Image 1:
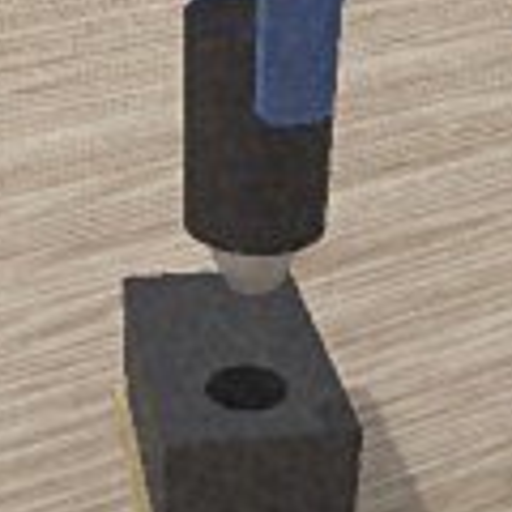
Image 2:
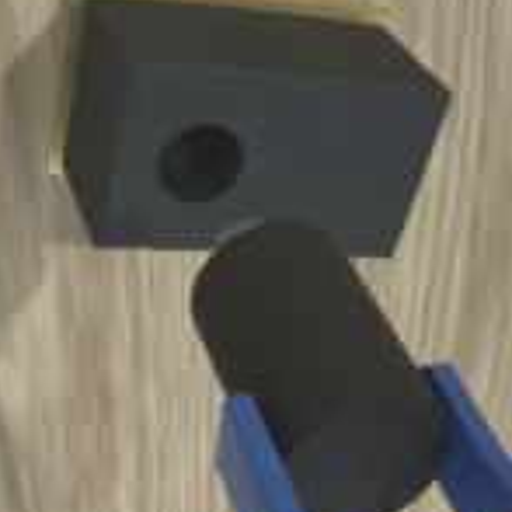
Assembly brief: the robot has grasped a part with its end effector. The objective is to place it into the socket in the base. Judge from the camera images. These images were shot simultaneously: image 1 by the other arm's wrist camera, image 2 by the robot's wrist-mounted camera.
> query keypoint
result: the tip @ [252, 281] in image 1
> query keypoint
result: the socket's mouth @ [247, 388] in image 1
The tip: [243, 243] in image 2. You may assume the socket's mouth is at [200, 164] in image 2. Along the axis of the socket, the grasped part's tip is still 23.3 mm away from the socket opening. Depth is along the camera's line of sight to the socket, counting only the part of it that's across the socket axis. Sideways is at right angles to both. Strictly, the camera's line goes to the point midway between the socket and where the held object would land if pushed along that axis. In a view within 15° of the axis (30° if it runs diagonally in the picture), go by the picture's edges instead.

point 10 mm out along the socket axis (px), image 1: [249, 343]
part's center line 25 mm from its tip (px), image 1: [257, 149]
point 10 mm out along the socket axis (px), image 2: [219, 196]
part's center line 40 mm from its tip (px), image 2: [342, 427]
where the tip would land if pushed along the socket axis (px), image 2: [198, 165]
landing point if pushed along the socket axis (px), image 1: [248, 389]
